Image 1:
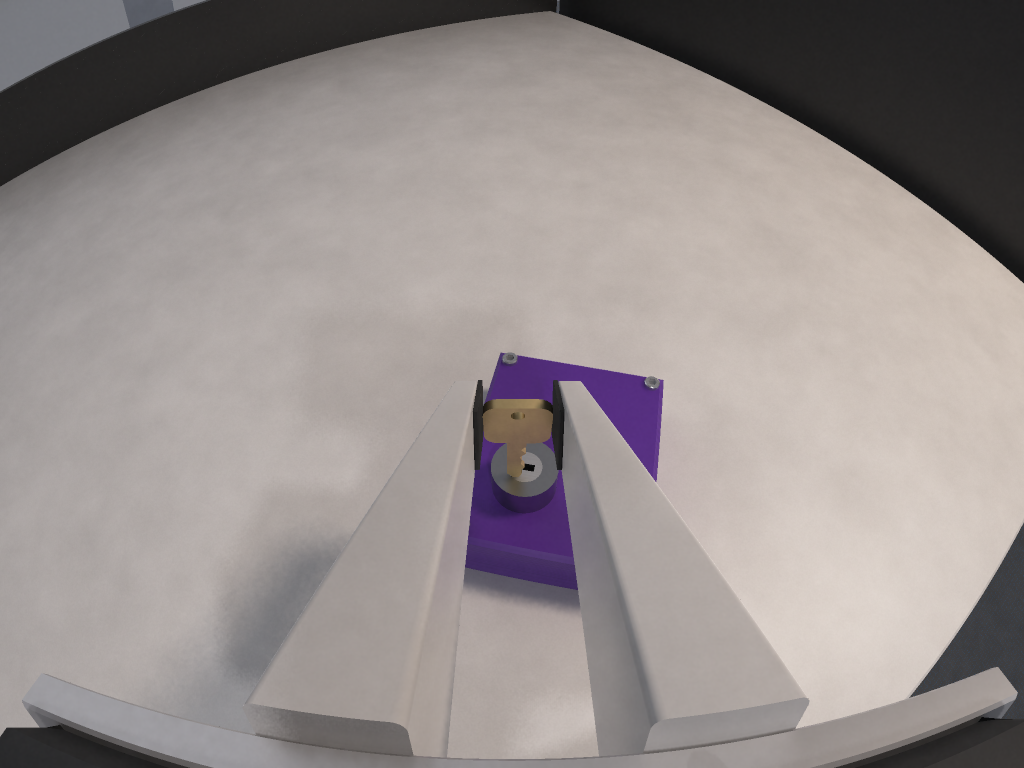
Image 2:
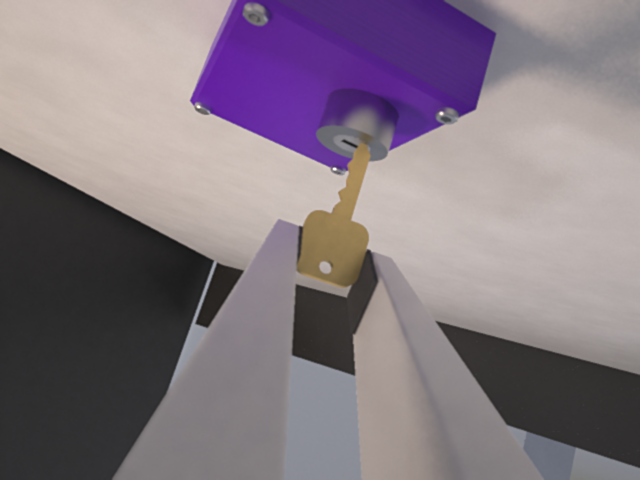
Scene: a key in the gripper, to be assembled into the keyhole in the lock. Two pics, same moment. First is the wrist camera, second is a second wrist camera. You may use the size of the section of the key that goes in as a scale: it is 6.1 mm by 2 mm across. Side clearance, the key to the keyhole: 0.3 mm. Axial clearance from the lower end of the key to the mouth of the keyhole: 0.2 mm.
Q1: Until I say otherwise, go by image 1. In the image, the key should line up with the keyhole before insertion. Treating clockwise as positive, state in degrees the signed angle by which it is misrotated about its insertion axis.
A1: -13°
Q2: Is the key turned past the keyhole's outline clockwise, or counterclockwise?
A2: counterclockwise
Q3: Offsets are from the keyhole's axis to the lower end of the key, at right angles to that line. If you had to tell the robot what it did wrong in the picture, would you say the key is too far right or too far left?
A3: I'd say it's too far left.
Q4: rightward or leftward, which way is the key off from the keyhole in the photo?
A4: leftward
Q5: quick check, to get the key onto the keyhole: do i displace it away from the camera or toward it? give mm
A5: away from the camera, 3.3 mm
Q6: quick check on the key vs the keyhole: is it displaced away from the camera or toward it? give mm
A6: toward the camera, 3.3 mm
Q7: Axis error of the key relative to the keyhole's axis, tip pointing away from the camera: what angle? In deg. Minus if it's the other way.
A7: 4
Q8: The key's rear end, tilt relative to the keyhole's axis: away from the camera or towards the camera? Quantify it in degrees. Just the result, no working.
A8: 4° towards
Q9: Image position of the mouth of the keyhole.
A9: (524, 466)
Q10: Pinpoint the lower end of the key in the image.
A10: (516, 474)
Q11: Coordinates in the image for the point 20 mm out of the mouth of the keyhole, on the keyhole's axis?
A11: (526, 434)
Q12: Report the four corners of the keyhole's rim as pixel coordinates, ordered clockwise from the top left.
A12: (515, 461), (535, 465), (533, 471), (514, 468)
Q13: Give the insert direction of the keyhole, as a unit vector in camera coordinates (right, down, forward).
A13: [0.00, 0.63, 0.78]
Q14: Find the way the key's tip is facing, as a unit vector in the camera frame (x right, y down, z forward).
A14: [-0.01, 0.57, 0.82]
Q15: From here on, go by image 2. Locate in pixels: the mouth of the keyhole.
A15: (351, 144)
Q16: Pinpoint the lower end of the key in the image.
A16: (363, 145)
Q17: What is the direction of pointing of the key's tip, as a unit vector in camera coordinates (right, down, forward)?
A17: [0.29, -0.92, 0.27]
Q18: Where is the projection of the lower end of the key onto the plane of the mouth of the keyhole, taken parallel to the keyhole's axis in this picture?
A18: (363, 144)
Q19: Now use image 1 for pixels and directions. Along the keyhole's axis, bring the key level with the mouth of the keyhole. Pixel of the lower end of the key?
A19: (516, 474)
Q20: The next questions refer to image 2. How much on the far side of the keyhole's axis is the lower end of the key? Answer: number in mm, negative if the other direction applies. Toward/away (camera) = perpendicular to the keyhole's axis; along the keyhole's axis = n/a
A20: -2.8
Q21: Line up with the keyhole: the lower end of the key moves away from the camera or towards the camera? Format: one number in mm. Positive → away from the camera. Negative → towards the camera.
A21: 2.8
